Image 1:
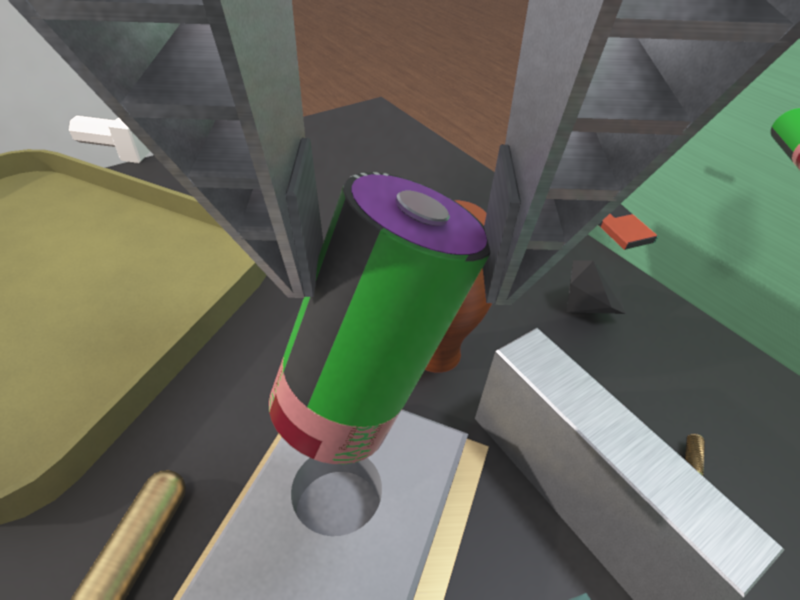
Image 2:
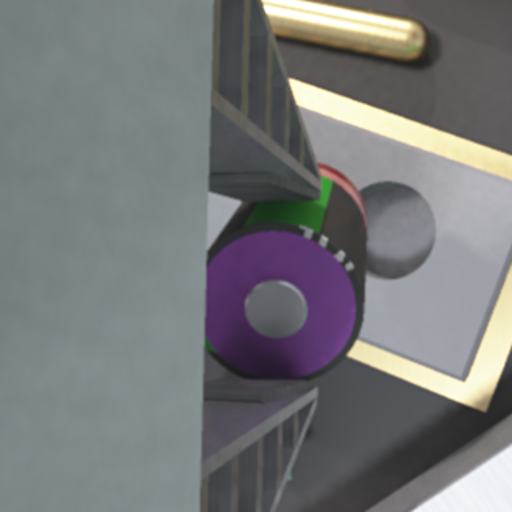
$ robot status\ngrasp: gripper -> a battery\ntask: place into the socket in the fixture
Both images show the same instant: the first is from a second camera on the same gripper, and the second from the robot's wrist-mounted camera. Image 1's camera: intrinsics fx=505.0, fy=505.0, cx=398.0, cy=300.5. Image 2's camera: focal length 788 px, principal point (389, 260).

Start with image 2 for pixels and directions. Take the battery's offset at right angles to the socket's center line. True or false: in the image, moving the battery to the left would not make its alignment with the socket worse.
False

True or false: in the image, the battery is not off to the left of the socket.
False

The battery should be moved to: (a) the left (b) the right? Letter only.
b

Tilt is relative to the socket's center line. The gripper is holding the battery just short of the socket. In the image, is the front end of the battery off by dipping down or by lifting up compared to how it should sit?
up

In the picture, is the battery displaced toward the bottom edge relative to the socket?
Yes

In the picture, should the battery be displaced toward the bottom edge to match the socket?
No

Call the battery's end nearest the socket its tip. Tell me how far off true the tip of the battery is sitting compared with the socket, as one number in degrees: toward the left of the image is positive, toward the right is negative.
10°

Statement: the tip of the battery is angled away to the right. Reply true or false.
false
